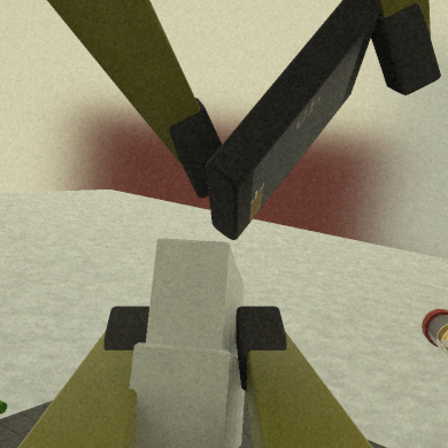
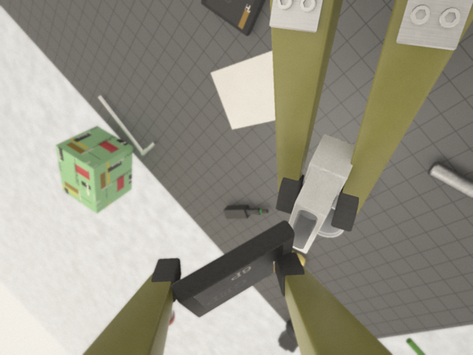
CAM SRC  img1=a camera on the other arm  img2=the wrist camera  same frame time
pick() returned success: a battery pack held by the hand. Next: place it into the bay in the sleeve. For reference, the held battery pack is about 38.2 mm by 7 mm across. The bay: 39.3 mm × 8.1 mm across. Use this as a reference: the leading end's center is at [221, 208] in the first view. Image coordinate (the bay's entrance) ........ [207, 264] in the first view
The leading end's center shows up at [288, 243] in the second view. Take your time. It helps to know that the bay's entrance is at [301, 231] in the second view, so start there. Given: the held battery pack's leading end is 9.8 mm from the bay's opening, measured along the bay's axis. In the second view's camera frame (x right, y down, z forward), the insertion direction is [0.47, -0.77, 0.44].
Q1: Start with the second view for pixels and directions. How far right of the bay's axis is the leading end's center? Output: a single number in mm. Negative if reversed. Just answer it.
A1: -2.8
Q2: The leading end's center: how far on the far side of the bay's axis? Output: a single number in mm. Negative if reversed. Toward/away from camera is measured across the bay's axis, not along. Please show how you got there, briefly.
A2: The second view: leading end at [288, 243], bay at [301, 231]
The first view: leading end at [221, 208], bay at [207, 264]
Let g be the gap along the axis, d the offset away from the second view's camera, and s the offset to the right in the second view
s ≈ -2.8 mm
In the second view it looks 6.3 mm out along the axis: 0.92 g + 0.4 d = 6.3
In the first view it looks 10.9 mm out along the axis: 0.98 g - 0.18 d - 0.03 s = 10.9
Solving: g = 9.8 mm, d = -6.8 mm
Answer: -6.8
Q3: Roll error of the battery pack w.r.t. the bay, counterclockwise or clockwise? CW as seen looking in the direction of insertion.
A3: Counterclockwise
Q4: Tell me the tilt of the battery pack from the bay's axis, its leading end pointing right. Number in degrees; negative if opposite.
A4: 33
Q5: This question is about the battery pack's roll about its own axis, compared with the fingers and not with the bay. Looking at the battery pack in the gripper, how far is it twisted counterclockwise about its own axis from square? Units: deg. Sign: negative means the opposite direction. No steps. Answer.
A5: 13
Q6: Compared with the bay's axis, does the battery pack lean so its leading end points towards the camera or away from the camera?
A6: Towards
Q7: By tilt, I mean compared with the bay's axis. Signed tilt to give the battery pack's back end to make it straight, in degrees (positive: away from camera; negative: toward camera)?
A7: -6°
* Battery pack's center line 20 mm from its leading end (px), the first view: [281, 133]
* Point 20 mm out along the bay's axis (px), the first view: [215, 170]
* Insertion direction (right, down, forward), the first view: [-0.09, 0.95, -0.31]
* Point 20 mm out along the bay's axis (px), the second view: [282, 273]
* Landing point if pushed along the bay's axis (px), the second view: [297, 222]
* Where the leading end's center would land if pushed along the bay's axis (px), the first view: [217, 258]
